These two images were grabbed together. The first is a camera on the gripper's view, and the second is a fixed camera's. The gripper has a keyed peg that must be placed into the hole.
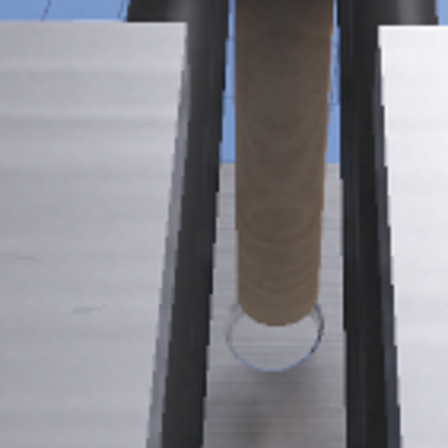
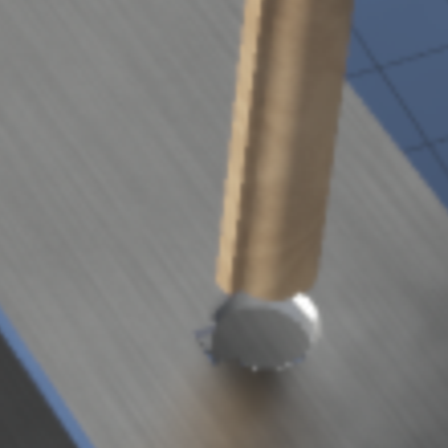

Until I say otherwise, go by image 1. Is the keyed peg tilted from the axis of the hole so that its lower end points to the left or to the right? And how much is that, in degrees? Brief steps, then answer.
Lower end at [277, 289]
30 mm back along its center line: [281, 104]
If it were straight, that would be at [265, 102]
The difference has a component of 15.6 px to the right
At about 10.78 px/mm, that's 15.6 / 10.78 = 1.4 mm
Its top leans asin(1.4 / 30) = 3° that way, so its lower end points to the left
Answer: 3° left

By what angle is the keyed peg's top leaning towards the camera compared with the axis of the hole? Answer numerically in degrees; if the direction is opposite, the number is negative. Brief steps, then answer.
If it were straight, the keyed peg would be seen about 34° from end-on
It's seen about 33° from end-on
Its top leans 34 - 33 = 1° nearer to the camera, so its lower end points further from the camera
Answer: 1

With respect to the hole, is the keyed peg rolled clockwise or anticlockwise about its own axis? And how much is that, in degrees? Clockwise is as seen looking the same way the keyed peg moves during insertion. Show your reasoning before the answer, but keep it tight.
Across its lower end, its midline runs from [237, 289] to [318, 289]
Matched to the hole, that would run from [237, 288] to [318, 290]
So it's rolled about 2° anticlockwise
Answer: 2° anticlockwise
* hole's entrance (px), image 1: [273, 325]
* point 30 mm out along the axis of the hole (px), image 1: [261, 151]
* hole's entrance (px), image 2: [263, 325]
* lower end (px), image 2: [273, 267]
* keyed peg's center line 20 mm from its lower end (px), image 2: [290, 123]
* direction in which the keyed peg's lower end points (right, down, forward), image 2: [0.02, 0.66, 0.75]
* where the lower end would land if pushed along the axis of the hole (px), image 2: [265, 317]
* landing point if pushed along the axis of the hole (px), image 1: [280, 330]
